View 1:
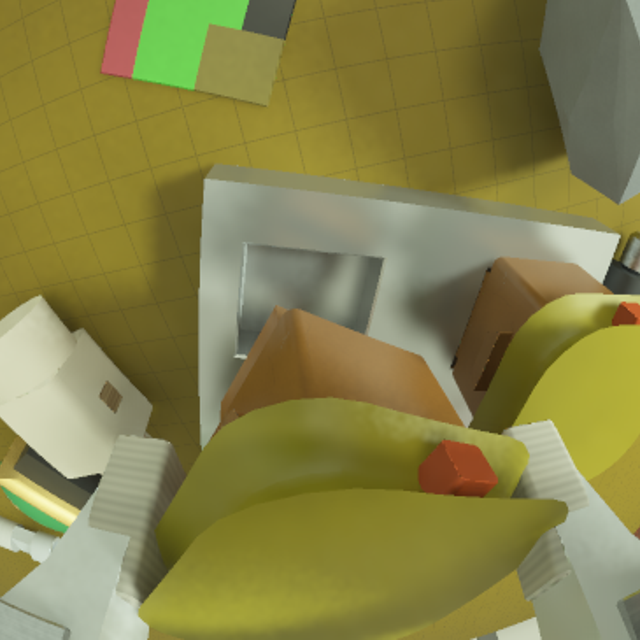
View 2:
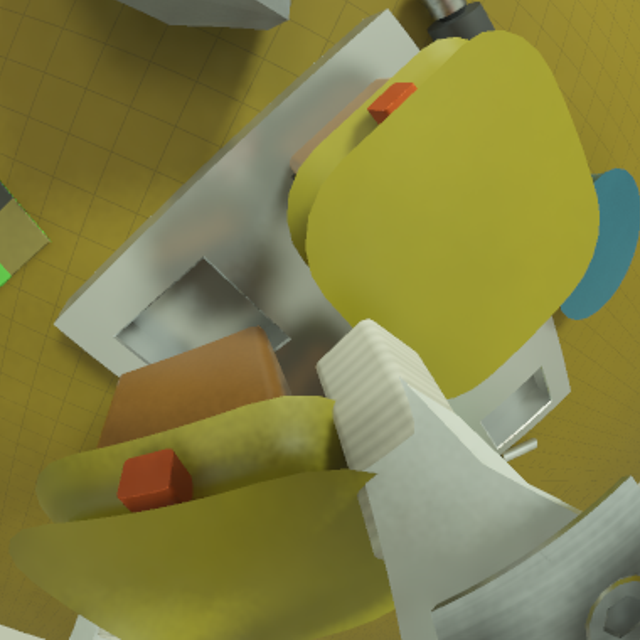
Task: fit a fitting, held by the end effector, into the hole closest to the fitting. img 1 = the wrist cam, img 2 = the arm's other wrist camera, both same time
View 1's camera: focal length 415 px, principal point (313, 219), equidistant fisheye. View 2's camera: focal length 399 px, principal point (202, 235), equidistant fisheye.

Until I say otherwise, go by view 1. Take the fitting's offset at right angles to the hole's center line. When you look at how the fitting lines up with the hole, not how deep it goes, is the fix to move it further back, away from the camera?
No
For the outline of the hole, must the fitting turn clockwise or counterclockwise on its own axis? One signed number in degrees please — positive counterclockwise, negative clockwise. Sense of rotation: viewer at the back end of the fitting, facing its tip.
20
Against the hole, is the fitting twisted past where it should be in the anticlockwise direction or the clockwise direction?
clockwise
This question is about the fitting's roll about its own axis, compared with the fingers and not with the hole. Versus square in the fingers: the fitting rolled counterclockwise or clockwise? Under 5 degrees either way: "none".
Clockwise
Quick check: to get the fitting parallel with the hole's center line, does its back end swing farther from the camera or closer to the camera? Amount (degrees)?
Farther, 3 degrees
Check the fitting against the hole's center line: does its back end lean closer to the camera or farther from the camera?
Closer
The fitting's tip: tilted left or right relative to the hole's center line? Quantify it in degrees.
Left, 4 degrees
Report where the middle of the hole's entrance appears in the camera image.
(306, 311)
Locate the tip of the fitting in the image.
(305, 374)
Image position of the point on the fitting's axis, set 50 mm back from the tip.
(343, 562)
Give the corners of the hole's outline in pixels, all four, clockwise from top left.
(245, 244), (384, 259), (357, 365), (236, 355)
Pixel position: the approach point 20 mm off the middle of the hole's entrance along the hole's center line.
(310, 360)
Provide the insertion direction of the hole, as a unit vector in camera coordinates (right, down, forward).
[-0.06, -0.35, 0.93]
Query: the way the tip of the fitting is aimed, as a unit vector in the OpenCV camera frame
[-0.13, -0.29, 0.95]
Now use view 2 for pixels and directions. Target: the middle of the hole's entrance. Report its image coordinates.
(202, 339)
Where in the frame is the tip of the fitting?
(223, 392)
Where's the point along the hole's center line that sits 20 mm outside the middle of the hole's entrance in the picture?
(202, 385)
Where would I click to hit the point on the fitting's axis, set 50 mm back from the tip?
(234, 565)
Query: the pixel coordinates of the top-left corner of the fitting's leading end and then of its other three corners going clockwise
(145, 367), (256, 326), (293, 412), (194, 445)
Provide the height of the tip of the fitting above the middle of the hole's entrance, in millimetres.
16.6 mm
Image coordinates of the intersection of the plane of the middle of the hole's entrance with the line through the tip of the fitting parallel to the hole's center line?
(220, 354)
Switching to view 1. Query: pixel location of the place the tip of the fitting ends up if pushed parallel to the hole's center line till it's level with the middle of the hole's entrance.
(302, 334)
